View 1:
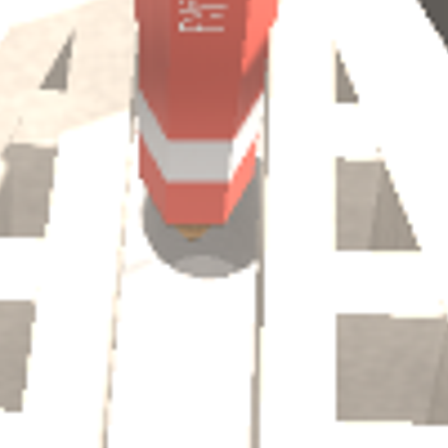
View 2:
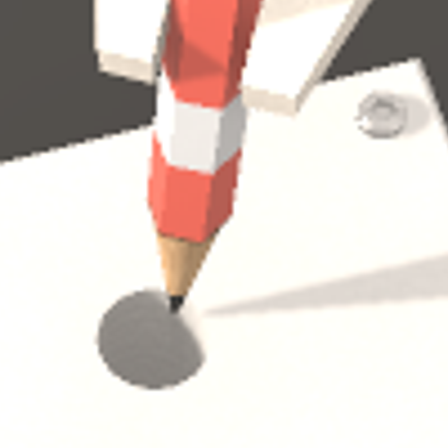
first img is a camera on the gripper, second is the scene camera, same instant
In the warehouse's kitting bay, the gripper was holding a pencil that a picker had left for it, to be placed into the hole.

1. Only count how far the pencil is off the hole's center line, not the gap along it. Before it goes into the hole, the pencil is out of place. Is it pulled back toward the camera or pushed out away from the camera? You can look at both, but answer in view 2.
Pushed out
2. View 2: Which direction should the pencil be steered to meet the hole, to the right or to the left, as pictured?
It should be steered to the left.
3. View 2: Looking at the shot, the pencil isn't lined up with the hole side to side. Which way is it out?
Right
